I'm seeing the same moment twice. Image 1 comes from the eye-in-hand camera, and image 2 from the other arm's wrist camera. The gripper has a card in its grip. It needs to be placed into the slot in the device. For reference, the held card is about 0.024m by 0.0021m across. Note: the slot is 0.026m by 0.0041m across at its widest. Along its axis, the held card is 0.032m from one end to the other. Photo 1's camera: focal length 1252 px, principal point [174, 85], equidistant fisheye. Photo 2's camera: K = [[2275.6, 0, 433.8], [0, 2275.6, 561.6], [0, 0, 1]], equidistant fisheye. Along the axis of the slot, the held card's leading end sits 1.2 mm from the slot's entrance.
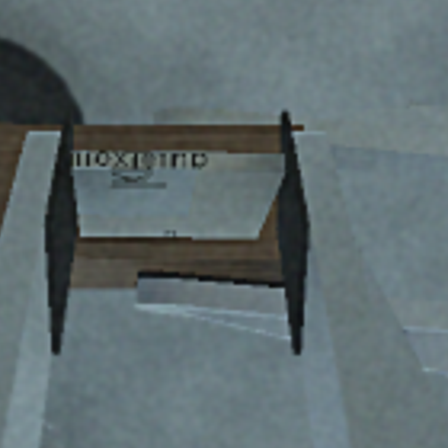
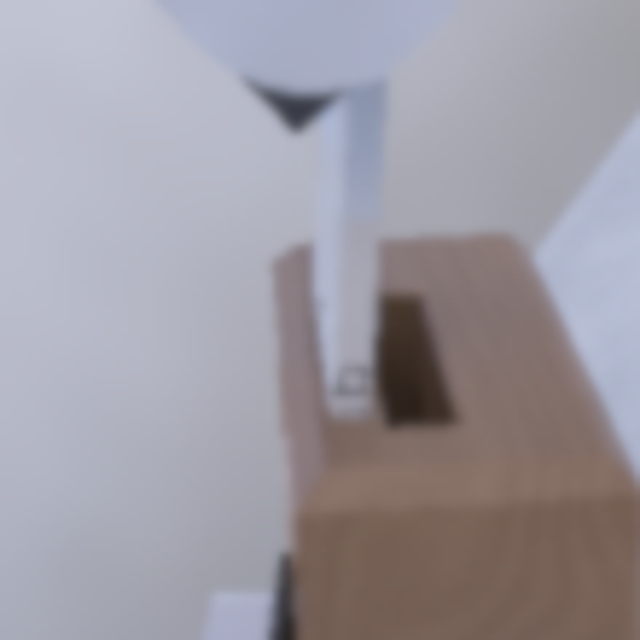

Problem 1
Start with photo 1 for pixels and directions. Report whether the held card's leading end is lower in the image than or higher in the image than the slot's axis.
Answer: Lower
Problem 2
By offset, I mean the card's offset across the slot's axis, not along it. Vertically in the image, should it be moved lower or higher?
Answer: Higher
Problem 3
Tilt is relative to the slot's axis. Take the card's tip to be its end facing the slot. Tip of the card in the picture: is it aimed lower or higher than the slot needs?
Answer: lower
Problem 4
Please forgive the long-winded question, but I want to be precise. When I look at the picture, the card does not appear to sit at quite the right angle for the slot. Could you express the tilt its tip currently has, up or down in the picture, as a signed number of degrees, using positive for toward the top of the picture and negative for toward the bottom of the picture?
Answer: -5°
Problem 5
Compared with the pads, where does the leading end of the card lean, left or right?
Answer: Left
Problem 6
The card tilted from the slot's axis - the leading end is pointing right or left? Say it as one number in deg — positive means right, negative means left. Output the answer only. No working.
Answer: -1
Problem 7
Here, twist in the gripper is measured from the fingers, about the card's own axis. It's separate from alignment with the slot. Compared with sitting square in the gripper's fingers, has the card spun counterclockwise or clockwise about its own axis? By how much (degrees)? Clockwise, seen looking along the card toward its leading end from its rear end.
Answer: 0°
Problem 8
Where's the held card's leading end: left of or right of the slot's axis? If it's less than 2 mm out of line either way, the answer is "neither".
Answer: neither
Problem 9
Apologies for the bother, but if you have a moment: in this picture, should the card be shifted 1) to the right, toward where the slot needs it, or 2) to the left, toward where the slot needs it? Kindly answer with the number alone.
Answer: 2
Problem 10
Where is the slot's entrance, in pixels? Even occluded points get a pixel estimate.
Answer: [157, 202]
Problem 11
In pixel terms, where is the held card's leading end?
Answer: [168, 230]
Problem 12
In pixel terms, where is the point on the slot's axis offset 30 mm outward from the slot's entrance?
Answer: [158, 154]
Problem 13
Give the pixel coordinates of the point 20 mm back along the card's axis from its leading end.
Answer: [175, 190]
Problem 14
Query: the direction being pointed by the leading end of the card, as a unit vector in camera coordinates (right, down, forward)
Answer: [-0.04, 0.35, 0.93]
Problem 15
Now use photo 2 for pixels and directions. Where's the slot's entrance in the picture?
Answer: [405, 353]
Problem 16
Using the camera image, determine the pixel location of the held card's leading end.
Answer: [339, 347]
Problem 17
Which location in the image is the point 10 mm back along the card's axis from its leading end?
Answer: [347, 188]
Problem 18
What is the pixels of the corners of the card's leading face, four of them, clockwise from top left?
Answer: [313, 285], [345, 286], [369, 419], [331, 418]
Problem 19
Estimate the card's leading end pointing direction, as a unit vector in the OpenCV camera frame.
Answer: [-0.06, 0.91, 0.42]
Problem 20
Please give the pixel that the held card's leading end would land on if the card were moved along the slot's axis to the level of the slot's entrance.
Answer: [339, 365]
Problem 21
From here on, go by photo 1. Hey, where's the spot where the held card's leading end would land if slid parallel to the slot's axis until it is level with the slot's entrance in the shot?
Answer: [168, 231]
